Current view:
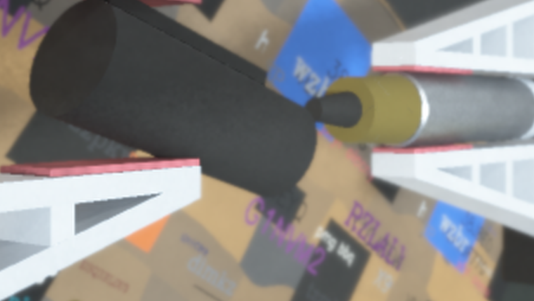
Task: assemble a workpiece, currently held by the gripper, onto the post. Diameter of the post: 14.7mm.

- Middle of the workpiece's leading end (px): (278, 149)
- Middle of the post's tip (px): (313, 109)
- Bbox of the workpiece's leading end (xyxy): [241, 103, 318, 197]
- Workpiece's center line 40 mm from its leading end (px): (94, 66)
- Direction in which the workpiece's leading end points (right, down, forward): [0.51, 0.35, 0.79]
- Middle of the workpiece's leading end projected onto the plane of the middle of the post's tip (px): (316, 147)

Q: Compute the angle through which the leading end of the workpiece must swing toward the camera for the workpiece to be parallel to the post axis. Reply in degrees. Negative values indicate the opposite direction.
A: -1

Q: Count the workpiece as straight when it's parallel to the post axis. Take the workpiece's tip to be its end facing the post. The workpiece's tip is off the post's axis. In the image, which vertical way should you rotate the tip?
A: Up

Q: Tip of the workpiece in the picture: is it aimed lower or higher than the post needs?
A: lower

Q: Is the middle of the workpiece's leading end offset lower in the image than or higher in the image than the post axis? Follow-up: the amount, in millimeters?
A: Lower, 7 mm

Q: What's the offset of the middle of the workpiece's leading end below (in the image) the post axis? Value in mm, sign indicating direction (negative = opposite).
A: +7
